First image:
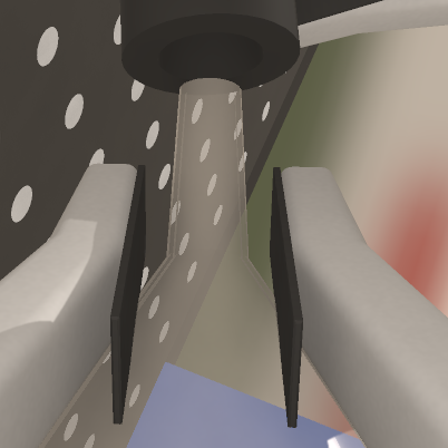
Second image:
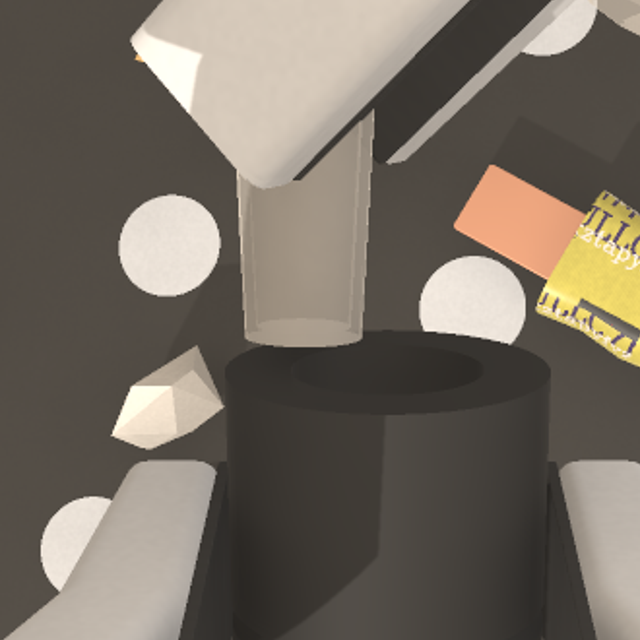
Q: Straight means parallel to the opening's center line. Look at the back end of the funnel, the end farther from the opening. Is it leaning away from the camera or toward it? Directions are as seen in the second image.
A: Away

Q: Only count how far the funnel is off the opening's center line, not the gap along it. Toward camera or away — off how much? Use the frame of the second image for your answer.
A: 2.3 mm away from the camera.

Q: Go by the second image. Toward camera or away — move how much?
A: 2.3 mm toward the camera.

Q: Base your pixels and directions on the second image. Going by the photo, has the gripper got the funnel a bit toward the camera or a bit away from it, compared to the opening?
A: A bit away from the camera, 2.3 mm.

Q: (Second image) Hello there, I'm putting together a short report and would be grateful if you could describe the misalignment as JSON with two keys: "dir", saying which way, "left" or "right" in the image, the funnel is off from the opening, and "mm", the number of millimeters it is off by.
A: {"dir": "left", "mm": 6.0}

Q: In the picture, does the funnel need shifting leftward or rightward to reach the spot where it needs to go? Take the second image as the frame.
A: It needs shifting rightward.
